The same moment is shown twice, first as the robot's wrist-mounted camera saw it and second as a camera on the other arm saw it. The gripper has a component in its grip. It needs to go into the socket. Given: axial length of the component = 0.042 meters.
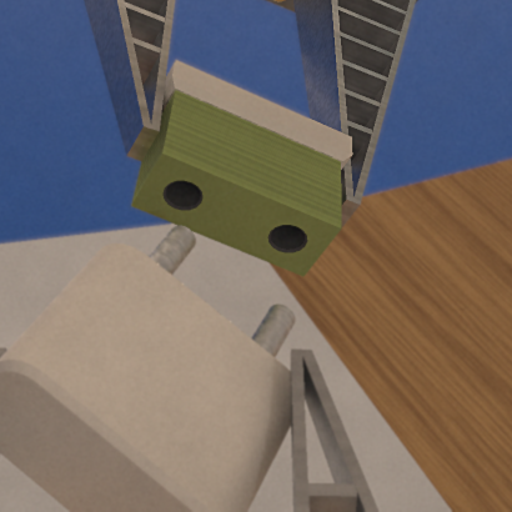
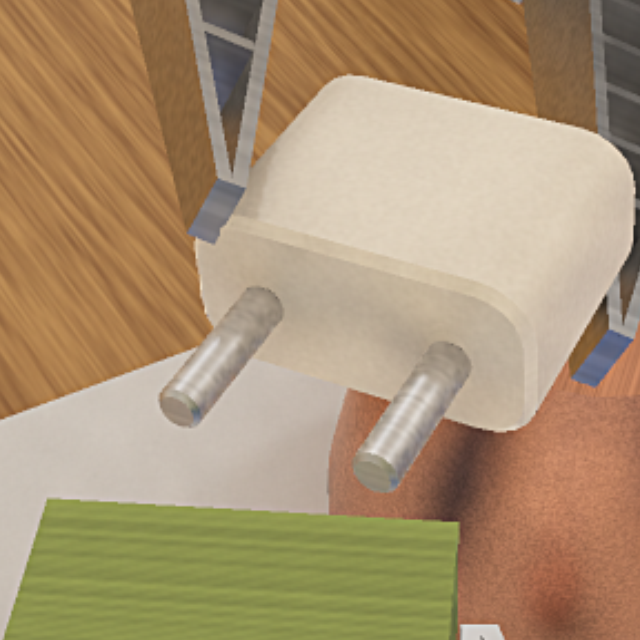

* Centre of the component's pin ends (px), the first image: [233, 274]
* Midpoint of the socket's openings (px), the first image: [235, 217]
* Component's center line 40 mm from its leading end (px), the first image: [99, 467]
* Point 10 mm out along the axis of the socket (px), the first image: [231, 262]
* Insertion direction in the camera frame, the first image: [0.08, -0.57, 0.82]
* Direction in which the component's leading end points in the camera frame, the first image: [0.40, -0.40, 0.82]
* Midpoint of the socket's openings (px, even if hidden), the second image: [256, 564]
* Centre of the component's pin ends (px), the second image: [272, 443]
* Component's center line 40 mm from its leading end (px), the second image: [467, 178]
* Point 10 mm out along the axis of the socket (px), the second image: [274, 468]
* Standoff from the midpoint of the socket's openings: 12.5 mm
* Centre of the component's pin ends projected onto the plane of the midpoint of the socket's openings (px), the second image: [249, 561]
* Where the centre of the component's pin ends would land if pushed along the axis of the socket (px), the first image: [239, 217]
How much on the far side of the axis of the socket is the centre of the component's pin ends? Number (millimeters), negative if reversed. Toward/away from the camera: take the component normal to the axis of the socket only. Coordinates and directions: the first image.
0.0
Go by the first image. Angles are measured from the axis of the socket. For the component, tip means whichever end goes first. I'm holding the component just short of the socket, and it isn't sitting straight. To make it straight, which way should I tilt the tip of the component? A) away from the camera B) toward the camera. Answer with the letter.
B
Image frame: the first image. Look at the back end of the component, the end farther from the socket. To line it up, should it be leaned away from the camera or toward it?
Away
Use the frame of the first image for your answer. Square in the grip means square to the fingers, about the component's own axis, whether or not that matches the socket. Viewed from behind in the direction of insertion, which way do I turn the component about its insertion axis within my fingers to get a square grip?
Anticlockwise
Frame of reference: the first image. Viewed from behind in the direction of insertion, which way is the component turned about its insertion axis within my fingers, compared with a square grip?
Clockwise
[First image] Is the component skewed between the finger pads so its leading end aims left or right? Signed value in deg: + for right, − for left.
22
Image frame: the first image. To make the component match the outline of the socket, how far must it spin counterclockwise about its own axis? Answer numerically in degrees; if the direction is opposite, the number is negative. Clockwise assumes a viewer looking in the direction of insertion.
2
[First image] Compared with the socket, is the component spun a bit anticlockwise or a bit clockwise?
clockwise
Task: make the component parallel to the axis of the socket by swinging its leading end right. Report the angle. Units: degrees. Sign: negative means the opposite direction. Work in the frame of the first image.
-20
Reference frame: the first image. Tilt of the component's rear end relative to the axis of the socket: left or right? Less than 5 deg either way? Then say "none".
Left
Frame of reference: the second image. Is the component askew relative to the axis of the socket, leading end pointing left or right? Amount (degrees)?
Left, 21 deg
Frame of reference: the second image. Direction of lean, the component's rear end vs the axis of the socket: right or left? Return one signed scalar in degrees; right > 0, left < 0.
21
